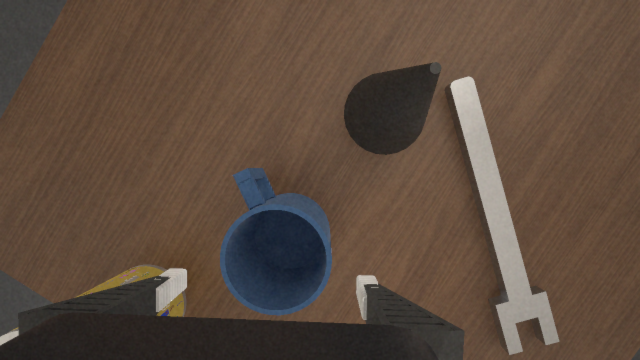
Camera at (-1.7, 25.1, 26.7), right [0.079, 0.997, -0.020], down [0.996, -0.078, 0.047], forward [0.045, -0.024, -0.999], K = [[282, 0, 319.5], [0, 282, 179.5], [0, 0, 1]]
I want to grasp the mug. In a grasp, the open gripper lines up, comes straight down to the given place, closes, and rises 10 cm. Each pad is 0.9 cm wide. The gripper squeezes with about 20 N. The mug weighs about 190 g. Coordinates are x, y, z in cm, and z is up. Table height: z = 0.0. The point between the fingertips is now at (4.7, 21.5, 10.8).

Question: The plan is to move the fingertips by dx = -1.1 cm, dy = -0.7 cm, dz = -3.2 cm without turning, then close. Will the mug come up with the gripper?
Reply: Yes
